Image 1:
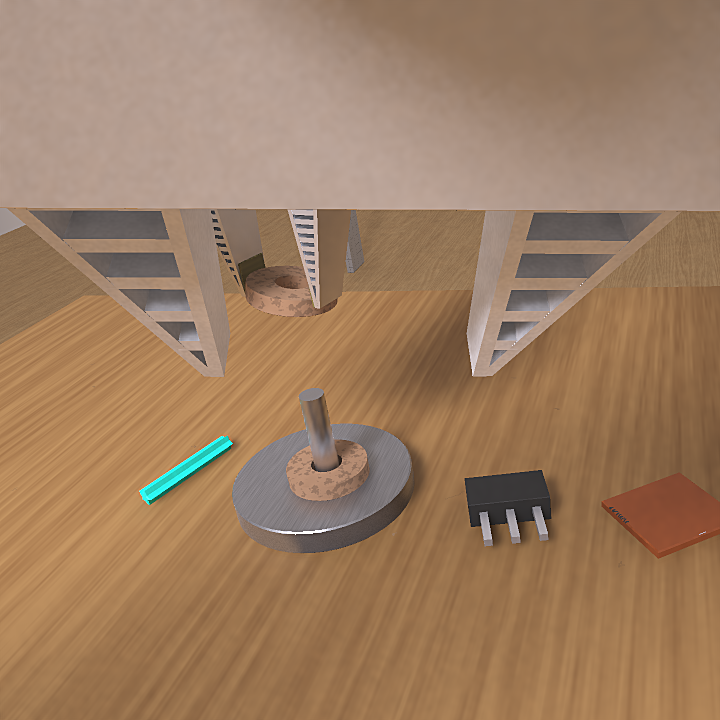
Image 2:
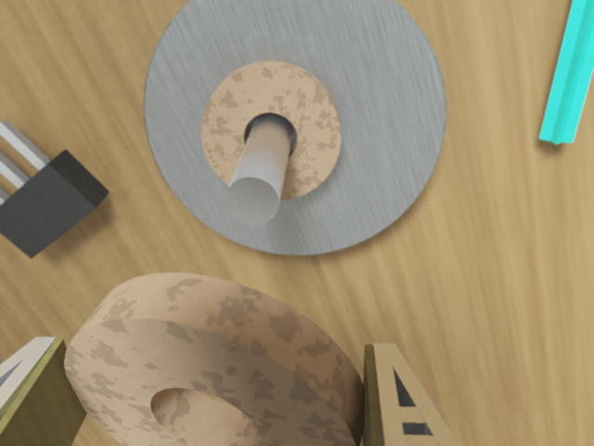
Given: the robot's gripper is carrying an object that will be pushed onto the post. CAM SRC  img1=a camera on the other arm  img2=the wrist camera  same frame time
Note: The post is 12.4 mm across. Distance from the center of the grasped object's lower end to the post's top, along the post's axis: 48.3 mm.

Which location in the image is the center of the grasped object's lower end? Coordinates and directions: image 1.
(291, 298)

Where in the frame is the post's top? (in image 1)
(311, 394)

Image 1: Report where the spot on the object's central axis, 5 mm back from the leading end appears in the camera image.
(292, 288)

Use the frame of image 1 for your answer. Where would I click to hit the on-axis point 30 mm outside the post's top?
(298, 338)

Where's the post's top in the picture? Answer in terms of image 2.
(252, 201)

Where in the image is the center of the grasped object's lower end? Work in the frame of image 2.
(226, 376)

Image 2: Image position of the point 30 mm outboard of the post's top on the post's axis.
(228, 281)

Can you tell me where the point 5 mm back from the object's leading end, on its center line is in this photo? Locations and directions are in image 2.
(213, 405)

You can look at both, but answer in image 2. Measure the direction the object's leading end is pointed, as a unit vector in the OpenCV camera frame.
[0.26, -0.60, 0.75]

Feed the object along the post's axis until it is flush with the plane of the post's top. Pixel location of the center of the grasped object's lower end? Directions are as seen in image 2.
(264, 215)

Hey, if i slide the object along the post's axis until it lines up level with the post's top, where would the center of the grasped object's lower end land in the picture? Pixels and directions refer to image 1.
(312, 389)

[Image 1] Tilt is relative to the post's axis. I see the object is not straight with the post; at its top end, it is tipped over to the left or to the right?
It is tipped to the right.

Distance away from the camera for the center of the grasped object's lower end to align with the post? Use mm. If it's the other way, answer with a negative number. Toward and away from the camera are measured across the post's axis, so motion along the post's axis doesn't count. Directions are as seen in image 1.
-4.4

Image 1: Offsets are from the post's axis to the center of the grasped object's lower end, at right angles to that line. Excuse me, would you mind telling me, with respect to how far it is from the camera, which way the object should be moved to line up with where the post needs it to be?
Nearer the camera

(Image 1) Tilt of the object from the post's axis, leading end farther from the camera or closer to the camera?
farther

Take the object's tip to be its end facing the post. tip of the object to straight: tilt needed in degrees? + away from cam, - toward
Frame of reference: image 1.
-3.8°

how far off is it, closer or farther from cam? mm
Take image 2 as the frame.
farther, 2.8 mm

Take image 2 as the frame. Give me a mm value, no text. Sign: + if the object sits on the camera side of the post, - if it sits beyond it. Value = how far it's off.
-2.8
